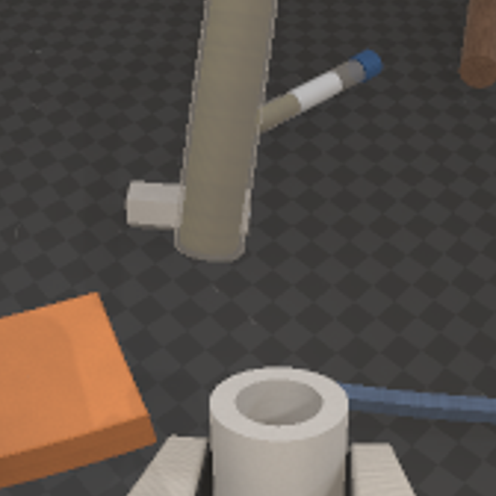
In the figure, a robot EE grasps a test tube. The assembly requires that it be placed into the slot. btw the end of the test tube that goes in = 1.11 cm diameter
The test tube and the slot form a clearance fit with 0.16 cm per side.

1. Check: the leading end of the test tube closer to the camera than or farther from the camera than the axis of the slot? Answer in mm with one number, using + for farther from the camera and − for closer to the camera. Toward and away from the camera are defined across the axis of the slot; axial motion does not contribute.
4.8
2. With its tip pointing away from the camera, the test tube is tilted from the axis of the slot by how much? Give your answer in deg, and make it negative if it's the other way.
-5
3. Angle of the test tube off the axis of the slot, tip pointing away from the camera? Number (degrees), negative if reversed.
-5
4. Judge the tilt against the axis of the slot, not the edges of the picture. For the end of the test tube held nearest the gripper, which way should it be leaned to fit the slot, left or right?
left
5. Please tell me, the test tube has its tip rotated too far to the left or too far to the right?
Too far to the left.
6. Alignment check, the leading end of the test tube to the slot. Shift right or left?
Right
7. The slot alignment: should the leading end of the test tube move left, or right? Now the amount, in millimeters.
Right, 11.1 mm
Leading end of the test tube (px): (207, 251)
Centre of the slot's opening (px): (279, 401)
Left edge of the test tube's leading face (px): (176, 246)
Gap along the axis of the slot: 26.0 mm
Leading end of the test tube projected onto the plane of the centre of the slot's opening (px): (212, 386)
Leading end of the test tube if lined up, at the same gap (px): (279, 263)
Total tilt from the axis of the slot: 9°
